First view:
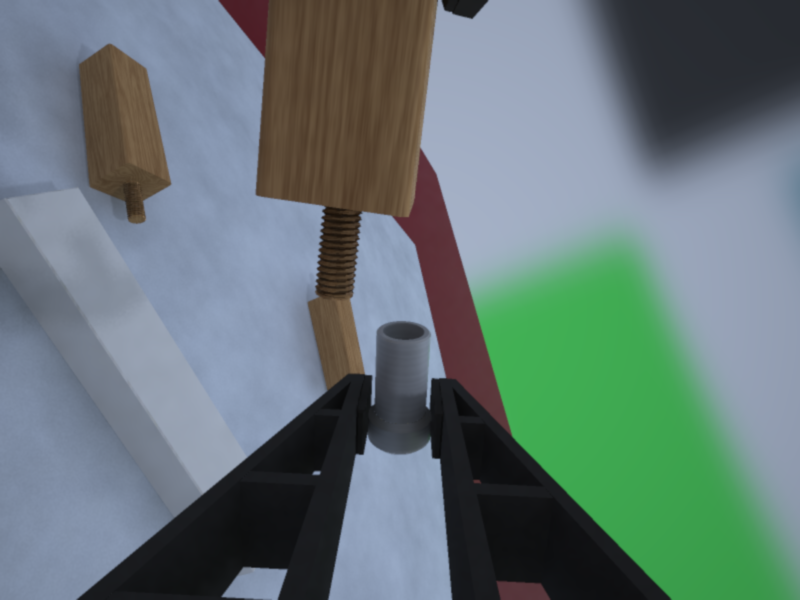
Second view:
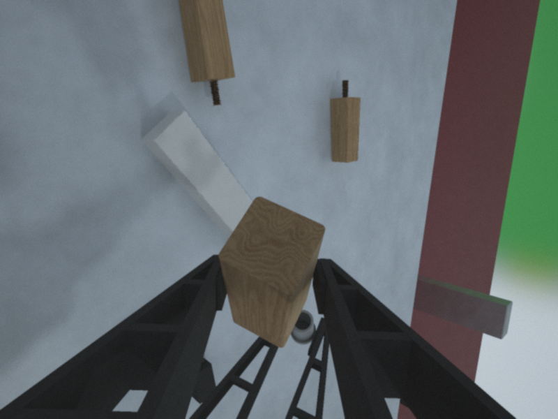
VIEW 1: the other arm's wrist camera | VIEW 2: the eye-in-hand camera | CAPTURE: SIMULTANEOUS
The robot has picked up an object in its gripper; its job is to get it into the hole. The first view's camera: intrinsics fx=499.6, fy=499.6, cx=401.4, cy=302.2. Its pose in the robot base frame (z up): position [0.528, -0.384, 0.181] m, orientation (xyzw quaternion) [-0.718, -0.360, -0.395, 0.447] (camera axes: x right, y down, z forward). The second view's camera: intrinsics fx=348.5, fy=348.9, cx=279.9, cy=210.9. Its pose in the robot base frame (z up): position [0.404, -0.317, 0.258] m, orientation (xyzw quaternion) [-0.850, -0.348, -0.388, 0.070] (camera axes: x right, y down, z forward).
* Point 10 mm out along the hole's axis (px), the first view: (405, 289)
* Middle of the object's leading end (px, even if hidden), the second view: (270, 318)
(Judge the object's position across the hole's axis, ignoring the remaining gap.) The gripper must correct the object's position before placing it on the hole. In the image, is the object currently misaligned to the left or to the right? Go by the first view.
To the left
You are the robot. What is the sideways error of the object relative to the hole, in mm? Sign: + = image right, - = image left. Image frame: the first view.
-15.0 mm
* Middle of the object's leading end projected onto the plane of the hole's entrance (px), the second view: (272, 323)
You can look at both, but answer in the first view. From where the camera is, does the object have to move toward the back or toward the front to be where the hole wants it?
back
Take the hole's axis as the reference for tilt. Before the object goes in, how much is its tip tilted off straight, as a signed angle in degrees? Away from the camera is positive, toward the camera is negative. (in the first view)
-2°
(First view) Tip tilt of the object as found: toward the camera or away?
As found, the tip is tilted 2° toward the camera.
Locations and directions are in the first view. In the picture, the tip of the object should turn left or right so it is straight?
right
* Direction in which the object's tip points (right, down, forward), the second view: [-0.04, 0.50, 0.86]
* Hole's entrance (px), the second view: (302, 320)
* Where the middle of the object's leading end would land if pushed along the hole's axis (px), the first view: (334, 342)
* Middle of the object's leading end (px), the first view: (334, 294)
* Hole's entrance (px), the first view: (403, 331)
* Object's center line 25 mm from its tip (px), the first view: (346, 169)
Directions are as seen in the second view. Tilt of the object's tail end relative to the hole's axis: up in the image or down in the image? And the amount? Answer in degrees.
0 deg
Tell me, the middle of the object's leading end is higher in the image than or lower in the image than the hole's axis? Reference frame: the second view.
Lower
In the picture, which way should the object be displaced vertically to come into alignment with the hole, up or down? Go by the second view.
Up
